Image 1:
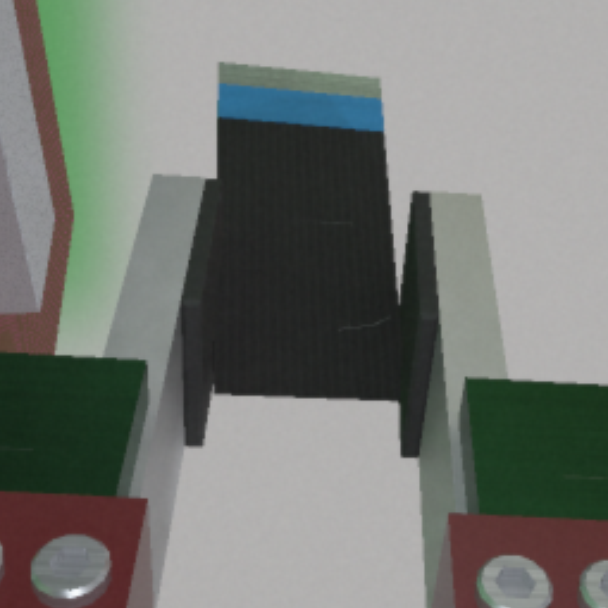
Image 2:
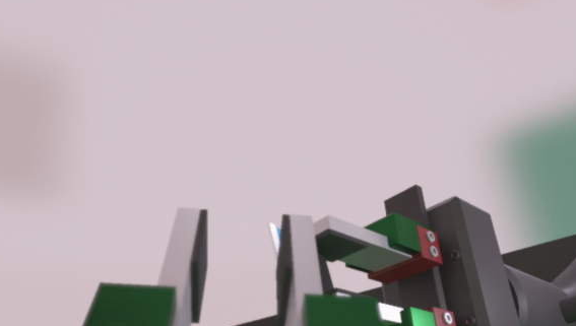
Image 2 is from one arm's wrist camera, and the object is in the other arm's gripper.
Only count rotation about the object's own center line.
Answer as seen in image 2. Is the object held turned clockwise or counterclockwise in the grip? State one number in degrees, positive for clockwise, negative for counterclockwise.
-8

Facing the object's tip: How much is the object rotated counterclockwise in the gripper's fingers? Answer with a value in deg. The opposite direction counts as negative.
8

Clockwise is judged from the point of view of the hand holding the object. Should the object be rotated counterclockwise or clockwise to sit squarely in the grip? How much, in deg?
counterclockwise, 8 deg

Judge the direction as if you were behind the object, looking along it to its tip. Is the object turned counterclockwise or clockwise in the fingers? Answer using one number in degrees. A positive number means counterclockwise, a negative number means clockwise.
-8
